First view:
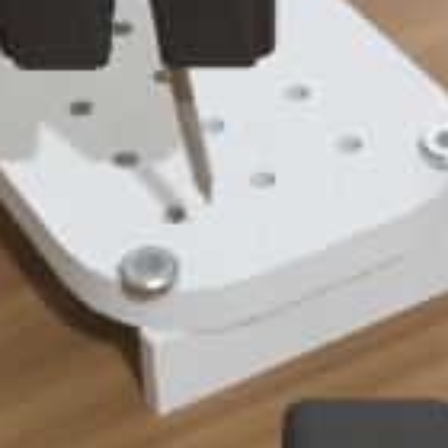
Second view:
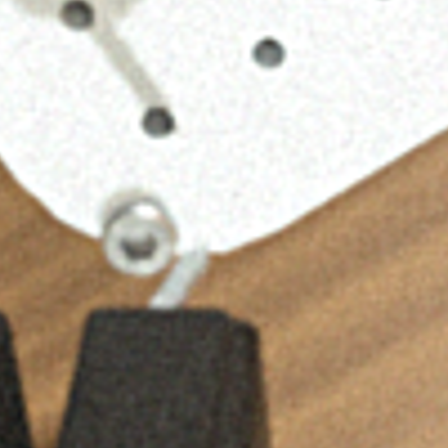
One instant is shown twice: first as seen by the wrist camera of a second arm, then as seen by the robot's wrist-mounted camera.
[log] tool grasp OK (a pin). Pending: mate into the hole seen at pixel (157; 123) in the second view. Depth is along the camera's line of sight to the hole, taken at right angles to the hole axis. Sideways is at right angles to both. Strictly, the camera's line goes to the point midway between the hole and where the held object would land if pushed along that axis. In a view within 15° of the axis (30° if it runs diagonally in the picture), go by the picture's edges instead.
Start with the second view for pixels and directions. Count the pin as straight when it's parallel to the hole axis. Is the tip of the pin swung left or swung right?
It's swung right.

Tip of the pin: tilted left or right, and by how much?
Right by 7°

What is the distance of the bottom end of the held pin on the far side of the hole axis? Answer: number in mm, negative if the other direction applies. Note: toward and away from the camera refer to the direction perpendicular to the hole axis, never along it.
4.6

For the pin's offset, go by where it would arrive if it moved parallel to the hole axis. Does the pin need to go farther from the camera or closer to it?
Closer to the camera, by 4.6 mm.

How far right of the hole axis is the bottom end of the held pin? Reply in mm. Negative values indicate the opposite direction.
6.8

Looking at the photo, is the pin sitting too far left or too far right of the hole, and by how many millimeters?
Too far right, 6.8 mm
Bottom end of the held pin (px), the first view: x=209, y=204
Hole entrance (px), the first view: x=173, y=215
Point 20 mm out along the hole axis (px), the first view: x=159, y=61
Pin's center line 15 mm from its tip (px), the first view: x=180, y=84
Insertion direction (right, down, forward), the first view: [0.08, 0.85, 0.52]
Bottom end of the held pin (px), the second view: x=205, y=243
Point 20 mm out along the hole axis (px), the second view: x=108, y=236
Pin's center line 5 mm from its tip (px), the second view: x=187, y=273
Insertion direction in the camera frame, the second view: [0.01, -0.25, 0.97]
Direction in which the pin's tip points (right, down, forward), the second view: [0.14, -0.24, 0.96]
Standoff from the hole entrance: 7.3 mm
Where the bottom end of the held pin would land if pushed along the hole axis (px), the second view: x=219, y=202
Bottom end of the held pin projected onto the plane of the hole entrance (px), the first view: x=213, y=259
